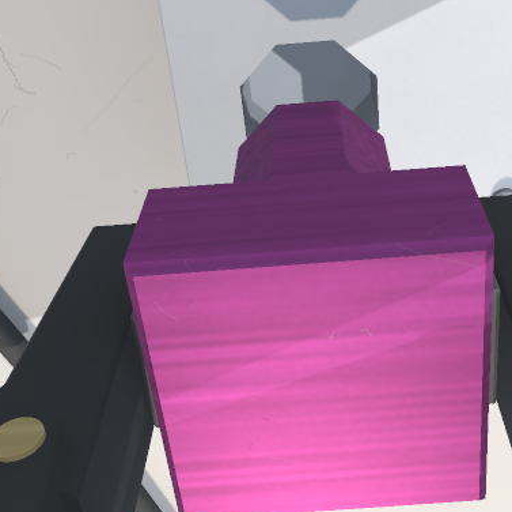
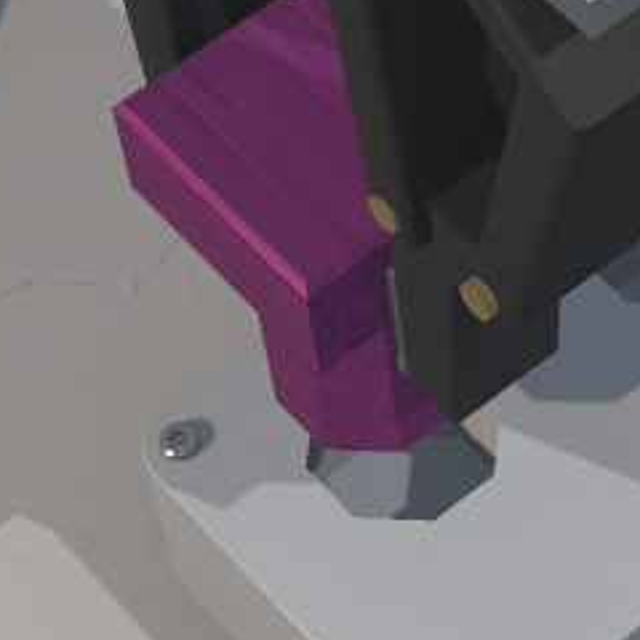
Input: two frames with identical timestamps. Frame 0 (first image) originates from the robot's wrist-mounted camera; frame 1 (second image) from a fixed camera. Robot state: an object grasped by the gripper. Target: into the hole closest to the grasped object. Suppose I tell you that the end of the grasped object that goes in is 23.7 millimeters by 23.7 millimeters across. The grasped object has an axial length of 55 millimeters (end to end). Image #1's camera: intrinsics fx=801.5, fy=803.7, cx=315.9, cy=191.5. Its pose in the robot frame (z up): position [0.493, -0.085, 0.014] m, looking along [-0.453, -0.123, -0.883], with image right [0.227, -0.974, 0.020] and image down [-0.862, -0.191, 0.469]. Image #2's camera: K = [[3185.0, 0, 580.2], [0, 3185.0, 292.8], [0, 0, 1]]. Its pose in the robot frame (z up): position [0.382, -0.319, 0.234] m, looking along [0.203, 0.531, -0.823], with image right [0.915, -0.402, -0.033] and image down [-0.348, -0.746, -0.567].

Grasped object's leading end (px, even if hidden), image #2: x=373, y=376
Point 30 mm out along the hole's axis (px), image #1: x=313, y=182
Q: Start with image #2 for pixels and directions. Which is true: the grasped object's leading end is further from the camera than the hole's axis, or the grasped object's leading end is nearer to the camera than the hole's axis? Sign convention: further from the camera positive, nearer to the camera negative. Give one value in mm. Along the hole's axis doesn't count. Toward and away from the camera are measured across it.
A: -1.6
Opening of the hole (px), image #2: x=403, y=438
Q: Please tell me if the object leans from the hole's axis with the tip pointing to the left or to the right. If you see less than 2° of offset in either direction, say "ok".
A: ok
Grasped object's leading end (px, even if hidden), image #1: x=313, y=166
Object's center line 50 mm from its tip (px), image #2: x=335, y=138
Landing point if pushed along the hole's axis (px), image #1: x=311, y=123
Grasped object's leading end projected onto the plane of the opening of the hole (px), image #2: x=385, y=451
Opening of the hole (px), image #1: x=310, y=108
